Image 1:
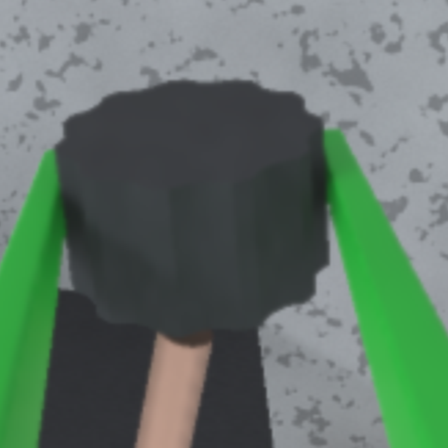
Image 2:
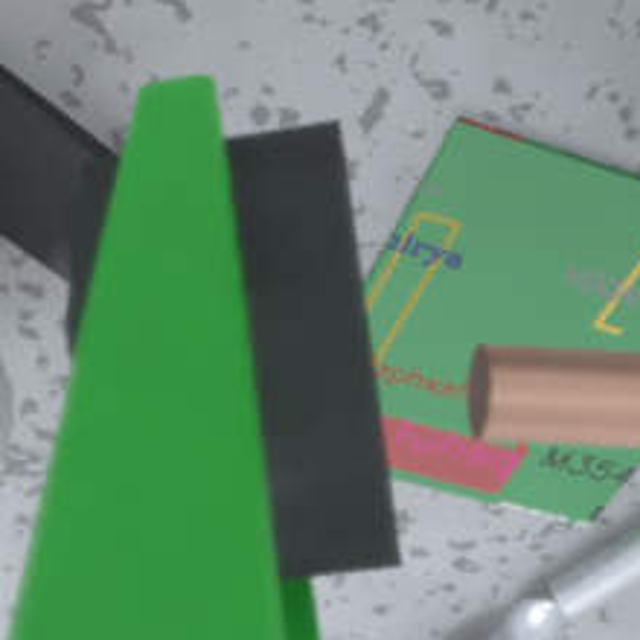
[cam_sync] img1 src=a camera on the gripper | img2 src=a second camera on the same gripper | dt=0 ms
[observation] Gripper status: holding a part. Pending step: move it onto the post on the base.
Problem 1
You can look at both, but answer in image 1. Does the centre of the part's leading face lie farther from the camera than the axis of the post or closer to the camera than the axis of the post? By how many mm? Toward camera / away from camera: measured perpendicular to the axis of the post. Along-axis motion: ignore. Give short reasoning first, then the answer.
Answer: Image 1: leading end at [198, 263], post at [185, 331]
Image 2: leading end at [371, 342], post at [478, 391]
Let g be the gap along the axis, d the offset away from image 1's camera, and s the offset to the right in image 1
s ≈ -0.1 mm
In image 1 it looks 8.3 mm out along the axis: 0.85 g + 0.53 d = 8.3
In image 2 it looks -3.1 mm across the axis (down is positive): -0.77 d - 0.63 s = -3.1
Solving: g = 7.2 mm, d = 4.1 mm
So: 4.1 mm farther

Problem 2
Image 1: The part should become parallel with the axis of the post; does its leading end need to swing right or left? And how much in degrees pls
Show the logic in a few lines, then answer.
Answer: Leading end at [198, 263]
10 mm back along its center line: [192, 190]
If it were straight, that would be at [213, 190]
The difference has a component of 20.5 px left
At about 8.36 px/mm, that's 20.5 / 8.36 = 2.5 mm
Its tail end leans asin(2.5 / 10) = 14° that way, so its leading end points right
So: 14 deg left
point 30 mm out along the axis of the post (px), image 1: [230, 105]
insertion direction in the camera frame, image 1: [-0.14, 0.93, 0.34]
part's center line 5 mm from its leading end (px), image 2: [301, 351]
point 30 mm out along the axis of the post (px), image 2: [45, 369]
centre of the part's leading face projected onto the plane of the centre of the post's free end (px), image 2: [471, 347]
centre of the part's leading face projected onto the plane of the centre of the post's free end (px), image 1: [188, 313]
